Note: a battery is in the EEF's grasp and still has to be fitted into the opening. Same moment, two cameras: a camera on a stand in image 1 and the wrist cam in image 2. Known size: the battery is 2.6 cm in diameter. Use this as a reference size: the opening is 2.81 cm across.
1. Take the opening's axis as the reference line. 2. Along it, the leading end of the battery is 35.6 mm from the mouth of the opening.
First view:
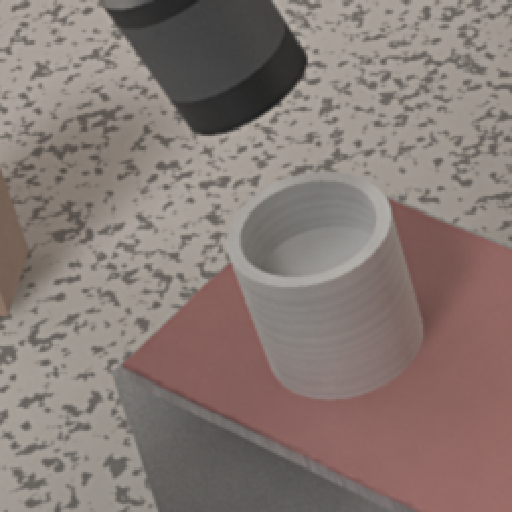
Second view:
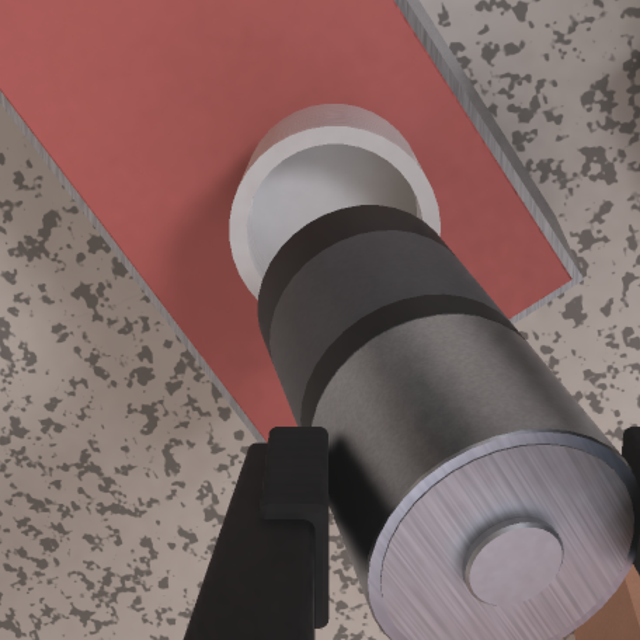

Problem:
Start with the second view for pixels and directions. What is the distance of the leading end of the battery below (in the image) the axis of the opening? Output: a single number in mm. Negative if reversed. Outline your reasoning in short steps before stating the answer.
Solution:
Tip at (357, 299), opening at (334, 232)
Gap along the axis ≈ 35.6 mm
Pushed straight in, it lands at (351, 236)
Its miss has a component of 3.6 px down in the image
Scale that way ≈ 6.16 px/mm
Offset = 3.6 / 6.16 = 0.6 mm
=> 0.6
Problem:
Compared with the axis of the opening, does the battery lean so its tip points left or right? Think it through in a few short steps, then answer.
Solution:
Tip at (357, 299)
50 mm back along its center line: (510, 557)
If it were straight, that would be at (374, 470)
The difference has a component of 141.8 px right
At about 11.84 px/mm, that's 141.8 / 11.84 = 12.0 mm
Its tail end leans asin(12.0 / 50) = 14° that way, so its tip points left
=> left
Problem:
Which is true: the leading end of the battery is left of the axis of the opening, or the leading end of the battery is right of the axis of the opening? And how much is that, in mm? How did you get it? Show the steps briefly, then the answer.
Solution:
Tip at (357, 299), opening at (334, 232)
Gap along the axis ≈ 35.6 mm
Pushed straight in, it lands at (351, 236)
Its miss has a component of 16.3 px right
Scale that way ≈ 6.31 px/mm
Offset = 16.3 / 6.31 = 2.6 mm
=> 2.6 mm right
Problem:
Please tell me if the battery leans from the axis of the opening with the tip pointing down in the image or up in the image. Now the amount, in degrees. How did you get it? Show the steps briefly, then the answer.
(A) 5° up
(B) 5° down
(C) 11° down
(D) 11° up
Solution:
Tip at (357, 299)
50 mm back along its center line: (510, 557)
If it were straight, that would be at (374, 470)
The difference has a component of 100.4 px down in the image
At about 10.69 px/mm, that's 100.4 / 10.69 = 9.4 mm
Its tail end leans asin(9.4 / 50) = 11° that way, so its tip points up in the image
=> D
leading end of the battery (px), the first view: (247, 90)
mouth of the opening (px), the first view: (308, 227)
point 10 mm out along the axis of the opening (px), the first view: (295, 190)
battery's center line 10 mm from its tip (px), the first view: (219, 48)
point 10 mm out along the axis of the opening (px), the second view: (335, 247)
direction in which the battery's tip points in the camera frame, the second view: [-0.24, -0.45, 0.86]
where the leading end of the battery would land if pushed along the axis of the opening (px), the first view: (295, 230)
